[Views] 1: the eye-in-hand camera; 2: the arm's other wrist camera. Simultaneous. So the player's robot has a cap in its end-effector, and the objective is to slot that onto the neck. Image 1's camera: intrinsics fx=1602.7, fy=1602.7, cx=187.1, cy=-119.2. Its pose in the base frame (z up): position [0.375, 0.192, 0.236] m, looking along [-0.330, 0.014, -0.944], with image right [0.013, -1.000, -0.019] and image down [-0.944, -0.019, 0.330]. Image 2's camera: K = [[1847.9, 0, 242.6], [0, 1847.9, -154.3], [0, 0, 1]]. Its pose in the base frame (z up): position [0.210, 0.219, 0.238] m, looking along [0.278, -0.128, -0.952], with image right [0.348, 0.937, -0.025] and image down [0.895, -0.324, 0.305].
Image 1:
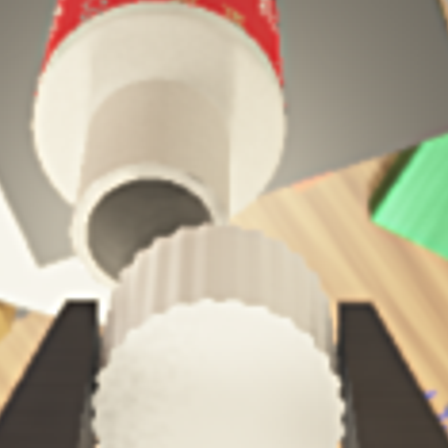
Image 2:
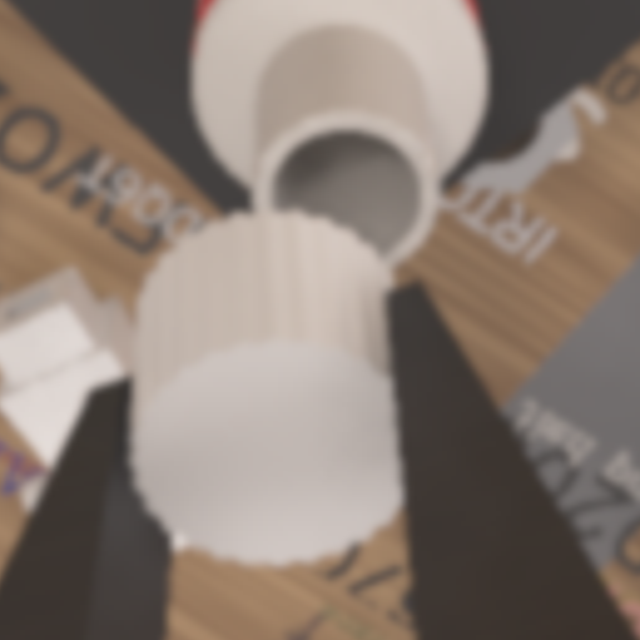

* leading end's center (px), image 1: [218, 329]
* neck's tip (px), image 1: [150, 235]
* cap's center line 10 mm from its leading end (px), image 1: [218, 384]
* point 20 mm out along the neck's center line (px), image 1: [141, 353]
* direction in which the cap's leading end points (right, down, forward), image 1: [0.02, -0.20, 0.98]
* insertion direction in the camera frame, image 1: [0.02, -0.33, 0.94]
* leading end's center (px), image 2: [268, 319]
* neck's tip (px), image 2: [345, 197]
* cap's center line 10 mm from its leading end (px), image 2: [274, 405]
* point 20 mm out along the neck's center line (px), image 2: [353, 322]
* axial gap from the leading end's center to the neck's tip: 16.0 mm
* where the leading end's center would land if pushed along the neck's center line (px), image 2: [270, 220]
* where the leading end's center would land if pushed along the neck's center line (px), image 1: [219, 237]
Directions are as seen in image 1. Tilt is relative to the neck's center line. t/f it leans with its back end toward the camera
true
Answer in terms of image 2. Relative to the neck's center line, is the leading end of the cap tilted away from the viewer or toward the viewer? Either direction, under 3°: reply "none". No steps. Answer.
toward
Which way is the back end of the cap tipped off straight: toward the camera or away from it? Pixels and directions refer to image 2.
The back end is tipped away from the camera.
